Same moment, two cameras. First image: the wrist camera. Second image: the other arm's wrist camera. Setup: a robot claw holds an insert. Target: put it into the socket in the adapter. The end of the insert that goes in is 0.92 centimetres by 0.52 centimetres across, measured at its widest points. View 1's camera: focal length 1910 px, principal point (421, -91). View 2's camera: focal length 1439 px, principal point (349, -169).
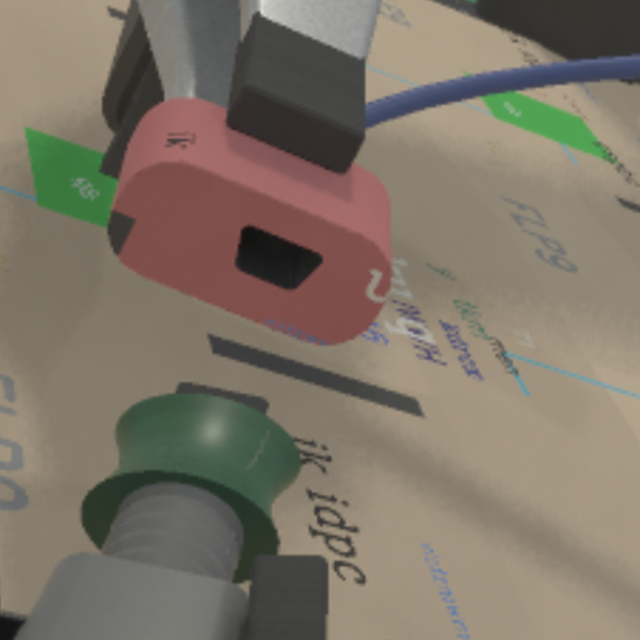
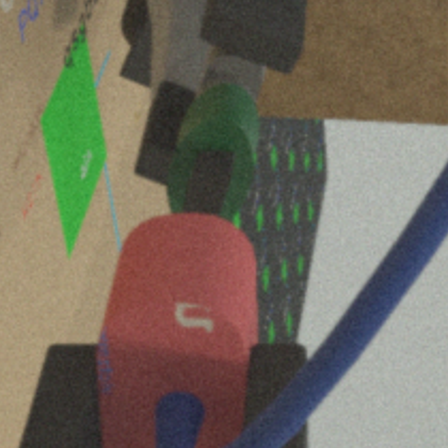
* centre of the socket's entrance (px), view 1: (274, 260)
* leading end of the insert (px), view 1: (221, 411)
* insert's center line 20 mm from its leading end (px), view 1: (178, 533)
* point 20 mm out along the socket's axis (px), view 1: (265, 362)
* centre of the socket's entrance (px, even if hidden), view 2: (195, 313)
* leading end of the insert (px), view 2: (205, 198)
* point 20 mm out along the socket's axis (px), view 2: (211, 212)
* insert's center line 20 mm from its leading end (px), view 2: (218, 136)
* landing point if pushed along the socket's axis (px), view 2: (182, 338)
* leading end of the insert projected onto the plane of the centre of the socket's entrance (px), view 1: (239, 260)

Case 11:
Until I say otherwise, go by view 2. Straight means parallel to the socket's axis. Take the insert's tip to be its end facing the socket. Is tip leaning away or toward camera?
toward

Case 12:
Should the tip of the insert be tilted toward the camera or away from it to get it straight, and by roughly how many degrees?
Away from the camera, 7°

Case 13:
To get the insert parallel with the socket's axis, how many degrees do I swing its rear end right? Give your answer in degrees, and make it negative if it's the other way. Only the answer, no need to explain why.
-1

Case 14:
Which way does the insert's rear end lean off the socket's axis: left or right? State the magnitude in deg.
right, 1°

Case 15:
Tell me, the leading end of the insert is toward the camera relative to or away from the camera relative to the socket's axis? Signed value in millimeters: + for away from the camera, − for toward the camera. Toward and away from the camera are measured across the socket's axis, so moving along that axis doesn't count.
3.8

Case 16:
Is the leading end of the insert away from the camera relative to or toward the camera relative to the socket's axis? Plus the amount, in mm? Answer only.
away, 3.8 mm

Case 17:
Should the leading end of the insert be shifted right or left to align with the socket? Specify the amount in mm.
right, 1.1 mm

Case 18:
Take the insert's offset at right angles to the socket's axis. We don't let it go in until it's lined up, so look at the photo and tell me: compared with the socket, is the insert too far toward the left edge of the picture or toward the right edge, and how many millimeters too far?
Toward the left edge, 1.1 mm

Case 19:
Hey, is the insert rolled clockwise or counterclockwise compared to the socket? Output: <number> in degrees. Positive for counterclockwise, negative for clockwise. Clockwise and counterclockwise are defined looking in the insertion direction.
17

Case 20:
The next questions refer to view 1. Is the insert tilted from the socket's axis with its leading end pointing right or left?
right
